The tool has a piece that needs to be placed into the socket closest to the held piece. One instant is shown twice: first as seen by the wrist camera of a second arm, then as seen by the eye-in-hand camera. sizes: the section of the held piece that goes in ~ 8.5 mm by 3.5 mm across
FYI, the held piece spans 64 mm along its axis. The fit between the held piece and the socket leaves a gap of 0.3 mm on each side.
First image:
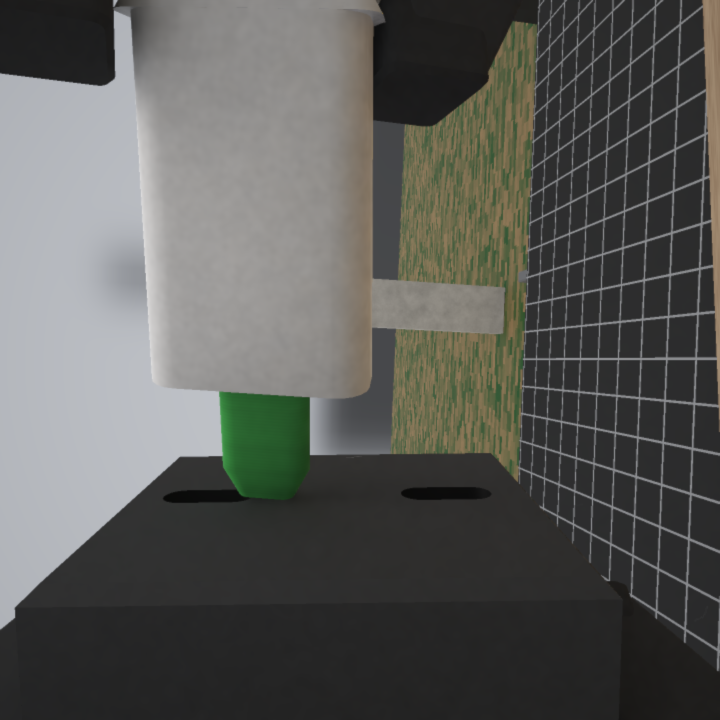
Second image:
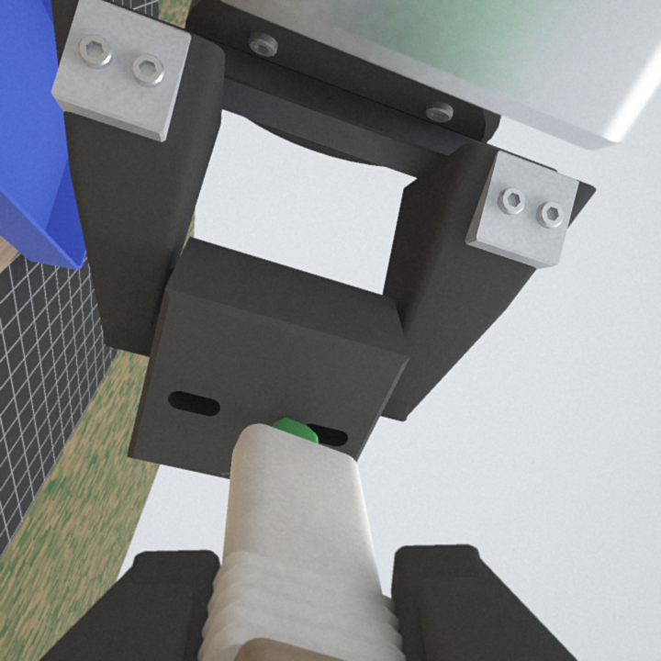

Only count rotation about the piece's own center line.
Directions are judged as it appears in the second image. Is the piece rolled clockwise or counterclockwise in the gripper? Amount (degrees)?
clockwise, 25°
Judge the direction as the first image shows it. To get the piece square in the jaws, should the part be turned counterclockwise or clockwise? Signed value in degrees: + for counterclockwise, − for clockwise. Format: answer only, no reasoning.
25
